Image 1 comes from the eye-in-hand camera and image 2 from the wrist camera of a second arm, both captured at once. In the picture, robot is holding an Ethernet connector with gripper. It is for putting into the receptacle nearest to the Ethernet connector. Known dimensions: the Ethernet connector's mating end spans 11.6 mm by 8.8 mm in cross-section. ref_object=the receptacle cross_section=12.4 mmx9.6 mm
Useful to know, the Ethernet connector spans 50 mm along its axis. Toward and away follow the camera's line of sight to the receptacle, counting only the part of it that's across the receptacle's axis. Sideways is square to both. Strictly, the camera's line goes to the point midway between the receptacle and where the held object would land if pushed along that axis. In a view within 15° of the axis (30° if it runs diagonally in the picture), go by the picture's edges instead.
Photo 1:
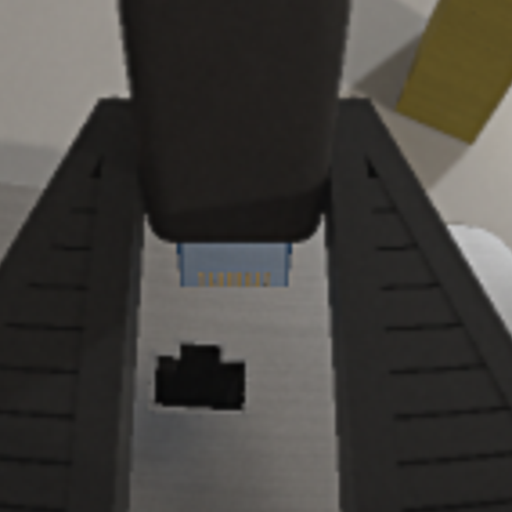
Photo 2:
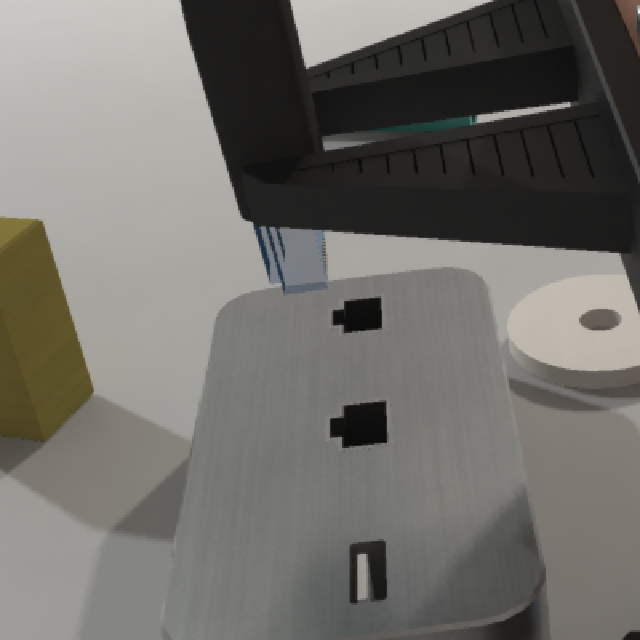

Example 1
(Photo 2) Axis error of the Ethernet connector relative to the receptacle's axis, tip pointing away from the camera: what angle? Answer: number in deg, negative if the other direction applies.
9
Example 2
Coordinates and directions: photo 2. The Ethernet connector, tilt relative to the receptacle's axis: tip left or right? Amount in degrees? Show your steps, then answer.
Tip at (306, 269)
30 mm back along its center line: (261, 98)
If it were straight, that would be at (271, 82)
The difference has a component of 11.9 px left
At about 7.26 px/mm, that's 11.9 / 7.26 = 1.6 mm
Its tail end leans asin(1.6 / 30) = 3° that way, so its tip points right
=> right, 3 degrees
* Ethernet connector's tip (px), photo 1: (234, 262)
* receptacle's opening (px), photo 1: (200, 383)
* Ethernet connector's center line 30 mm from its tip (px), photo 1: (234, 94)
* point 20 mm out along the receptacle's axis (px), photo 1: (222, 334)
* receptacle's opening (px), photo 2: (364, 423)
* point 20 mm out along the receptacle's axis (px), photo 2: (347, 320)
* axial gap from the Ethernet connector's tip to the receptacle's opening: 30.0 mm
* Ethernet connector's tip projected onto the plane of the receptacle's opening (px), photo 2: (335, 428)
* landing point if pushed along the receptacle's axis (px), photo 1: (198, 351)
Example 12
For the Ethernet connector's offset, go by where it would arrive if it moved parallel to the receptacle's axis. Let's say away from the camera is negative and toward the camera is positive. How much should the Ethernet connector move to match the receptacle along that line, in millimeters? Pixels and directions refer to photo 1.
+4.5 mm
